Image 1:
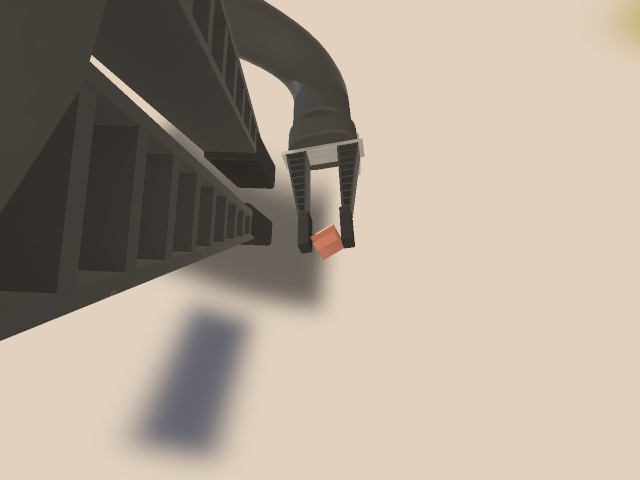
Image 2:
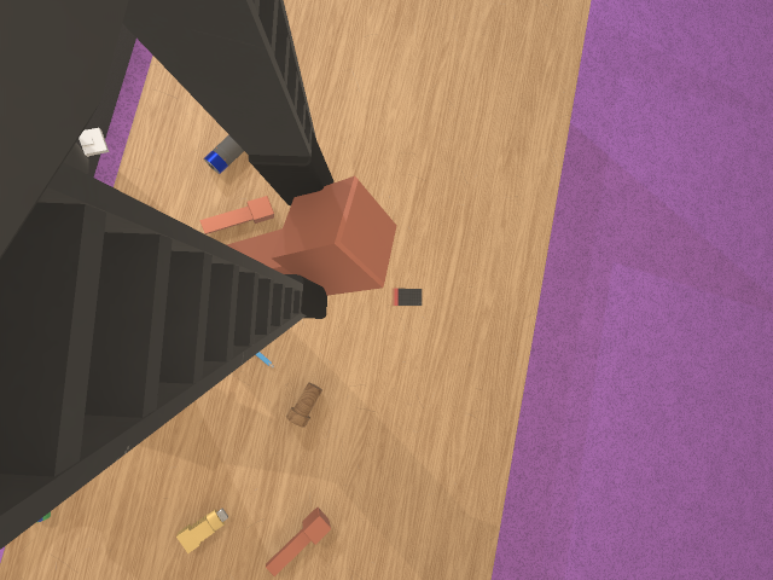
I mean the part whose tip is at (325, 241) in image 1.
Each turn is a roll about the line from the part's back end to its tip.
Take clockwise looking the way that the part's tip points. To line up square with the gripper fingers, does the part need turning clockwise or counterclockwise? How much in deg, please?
23 degrees counterclockwise

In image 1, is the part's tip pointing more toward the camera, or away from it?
toward

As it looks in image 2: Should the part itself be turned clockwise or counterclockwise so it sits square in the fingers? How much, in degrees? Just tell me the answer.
23 degrees counterclockwise
